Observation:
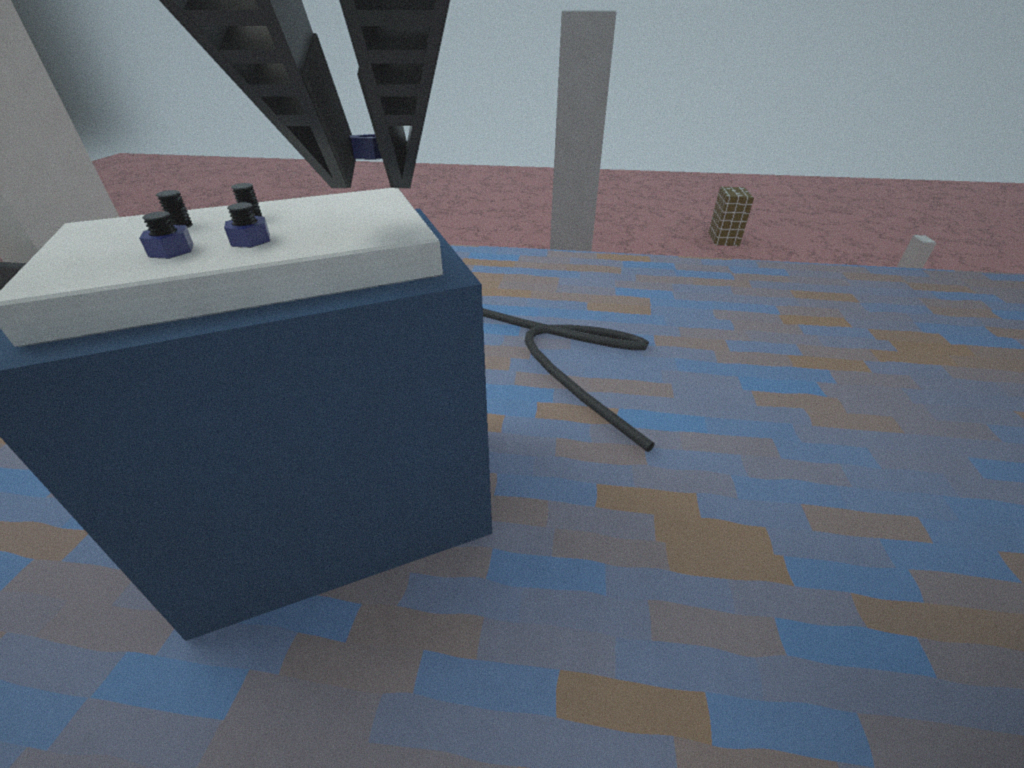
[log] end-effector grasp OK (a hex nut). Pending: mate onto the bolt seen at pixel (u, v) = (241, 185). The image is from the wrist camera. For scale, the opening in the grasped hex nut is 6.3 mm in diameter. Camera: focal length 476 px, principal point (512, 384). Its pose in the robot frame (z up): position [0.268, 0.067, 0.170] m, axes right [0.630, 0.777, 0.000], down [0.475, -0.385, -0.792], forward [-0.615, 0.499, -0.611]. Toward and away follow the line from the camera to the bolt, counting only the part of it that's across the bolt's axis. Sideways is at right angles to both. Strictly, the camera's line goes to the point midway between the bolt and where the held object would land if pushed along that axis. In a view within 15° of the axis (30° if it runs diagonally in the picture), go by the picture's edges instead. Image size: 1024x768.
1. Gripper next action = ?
Swing the hex nut's upper end 2 degrees left and 5 degrees toward the camera, pivoting on its bottom. Shift the hex nut 35.1 mm left and 21.8 mm away from the camera. Then slide it straight on.
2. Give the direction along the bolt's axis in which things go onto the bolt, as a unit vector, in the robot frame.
[0.00, 0.00, -1.00]
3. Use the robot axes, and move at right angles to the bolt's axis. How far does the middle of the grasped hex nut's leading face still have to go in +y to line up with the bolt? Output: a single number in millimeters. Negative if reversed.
-27.3
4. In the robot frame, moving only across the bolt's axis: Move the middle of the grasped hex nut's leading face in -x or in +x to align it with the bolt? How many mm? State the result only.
-x, 31.0 mm
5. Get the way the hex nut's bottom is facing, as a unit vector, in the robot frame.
[0.07, -0.06, -1.00]
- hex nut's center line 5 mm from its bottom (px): (368, 136)
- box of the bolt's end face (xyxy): [230, 182, 252, 188]
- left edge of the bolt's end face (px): (230, 186)
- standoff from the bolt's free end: 8.9 mm
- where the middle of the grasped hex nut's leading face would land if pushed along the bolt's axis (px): (377, 192)
